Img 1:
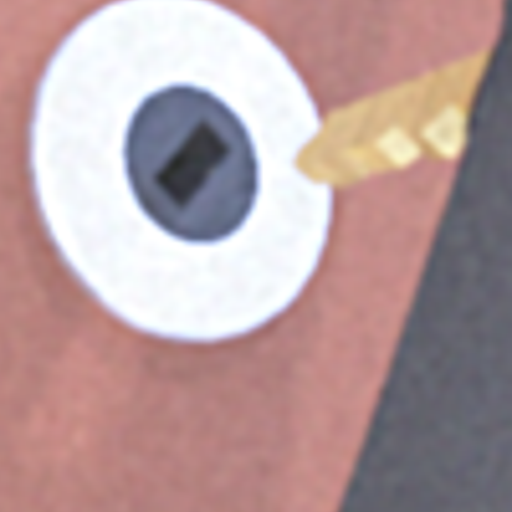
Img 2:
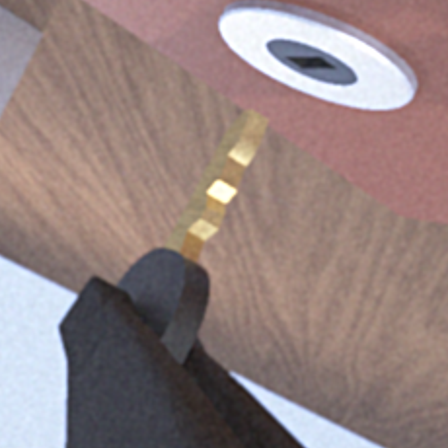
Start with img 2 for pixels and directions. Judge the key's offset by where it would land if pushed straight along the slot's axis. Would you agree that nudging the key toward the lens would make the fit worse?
Yes

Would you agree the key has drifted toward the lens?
Yes

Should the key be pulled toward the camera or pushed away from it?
pushed

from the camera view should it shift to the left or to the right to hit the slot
to the right

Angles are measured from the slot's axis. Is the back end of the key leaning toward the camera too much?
No
